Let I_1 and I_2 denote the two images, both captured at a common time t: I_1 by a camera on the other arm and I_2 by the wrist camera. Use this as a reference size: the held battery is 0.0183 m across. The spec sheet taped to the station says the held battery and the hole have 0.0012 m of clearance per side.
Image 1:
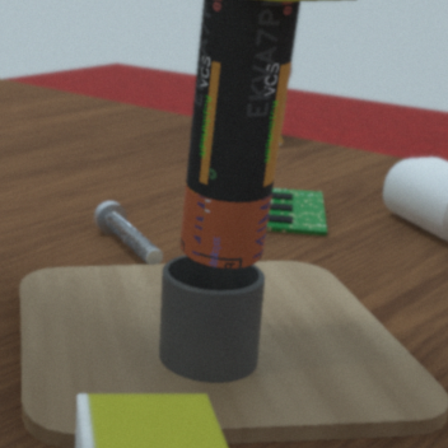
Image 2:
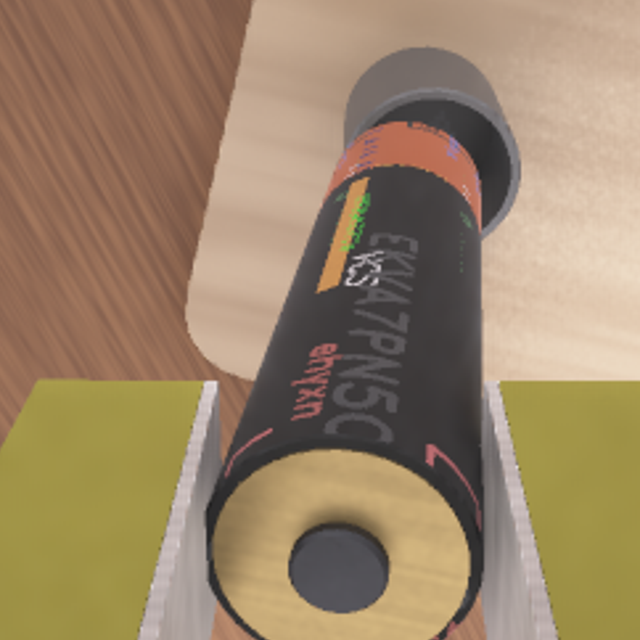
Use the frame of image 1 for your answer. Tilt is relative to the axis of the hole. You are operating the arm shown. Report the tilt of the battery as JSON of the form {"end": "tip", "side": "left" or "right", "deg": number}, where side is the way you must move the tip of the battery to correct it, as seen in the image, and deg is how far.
{"end": "tip", "side": "right", "deg": 3}
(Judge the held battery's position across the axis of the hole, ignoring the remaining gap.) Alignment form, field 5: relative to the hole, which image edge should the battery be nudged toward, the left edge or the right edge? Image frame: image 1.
Left edge
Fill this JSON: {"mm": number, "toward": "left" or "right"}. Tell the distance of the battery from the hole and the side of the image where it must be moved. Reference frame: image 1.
{"mm": 1.4, "toward": "left"}
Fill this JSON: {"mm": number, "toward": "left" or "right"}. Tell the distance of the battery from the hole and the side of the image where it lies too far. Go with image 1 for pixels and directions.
{"mm": 1.4, "toward": "right"}
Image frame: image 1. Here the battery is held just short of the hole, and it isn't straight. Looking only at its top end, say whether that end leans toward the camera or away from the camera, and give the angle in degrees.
Toward the camera, 6°
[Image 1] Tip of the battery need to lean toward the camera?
Yes
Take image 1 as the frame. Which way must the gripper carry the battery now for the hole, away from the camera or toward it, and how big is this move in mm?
Away from the camera, 3.4 mm.
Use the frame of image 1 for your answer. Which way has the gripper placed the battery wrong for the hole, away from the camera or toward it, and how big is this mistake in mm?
Toward the camera, 3.4 mm.
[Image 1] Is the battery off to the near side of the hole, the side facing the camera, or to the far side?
near
